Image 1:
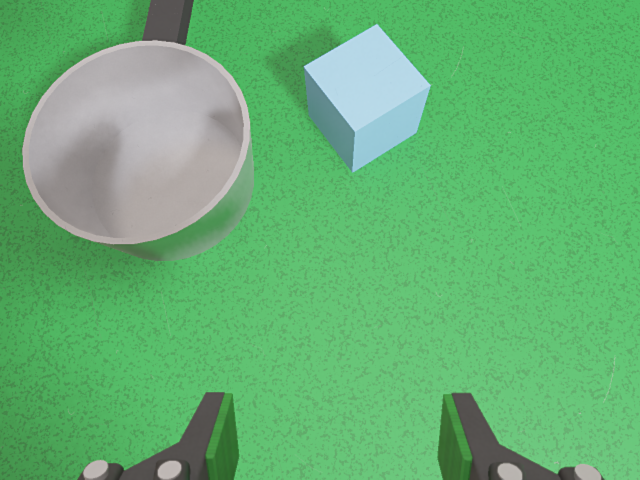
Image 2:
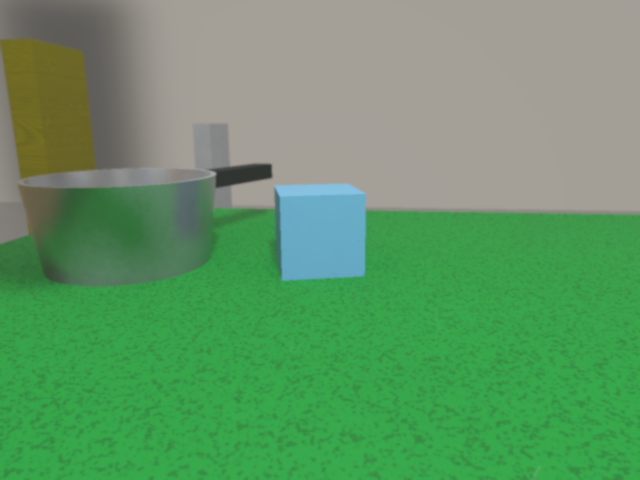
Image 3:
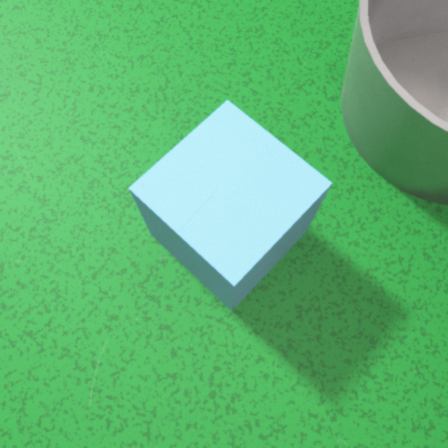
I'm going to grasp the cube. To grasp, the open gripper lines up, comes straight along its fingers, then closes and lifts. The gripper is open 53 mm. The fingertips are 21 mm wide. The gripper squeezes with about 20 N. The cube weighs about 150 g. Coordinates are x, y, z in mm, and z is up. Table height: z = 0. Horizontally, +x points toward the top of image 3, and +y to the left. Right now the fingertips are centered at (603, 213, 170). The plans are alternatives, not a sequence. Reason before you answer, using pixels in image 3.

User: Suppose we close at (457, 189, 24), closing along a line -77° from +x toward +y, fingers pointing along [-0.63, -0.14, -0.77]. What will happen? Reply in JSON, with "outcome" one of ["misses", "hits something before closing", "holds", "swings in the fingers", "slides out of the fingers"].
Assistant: Open fingertips: (175, 139) and (282, 118)
Their height above the table: 24 mm
Way in: clear.
The fingers overlap it by 3 mm from their tips.
They meet a corner or a slope.
That's too steep for friction to hold.
Answer: {"outcome": "slides out of the fingers"}

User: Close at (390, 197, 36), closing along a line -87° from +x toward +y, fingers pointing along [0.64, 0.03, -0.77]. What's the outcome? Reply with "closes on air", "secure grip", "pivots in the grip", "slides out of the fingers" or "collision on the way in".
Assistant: Open fingertips: (143, 259) and (275, 252)
Their height above the table: 36 mm
Way in: a finger hits the cube at (279, 239).
Answer: collision on the way in
